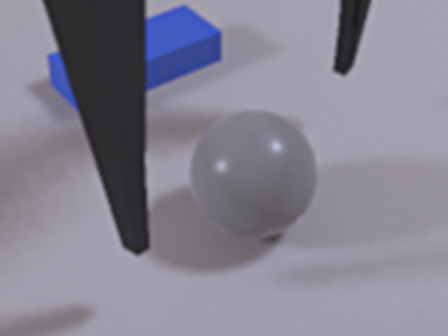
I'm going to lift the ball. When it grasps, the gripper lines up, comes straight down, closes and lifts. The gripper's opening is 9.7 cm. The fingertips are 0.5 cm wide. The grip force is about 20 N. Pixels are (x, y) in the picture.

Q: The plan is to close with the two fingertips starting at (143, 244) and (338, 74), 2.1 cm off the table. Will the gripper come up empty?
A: No
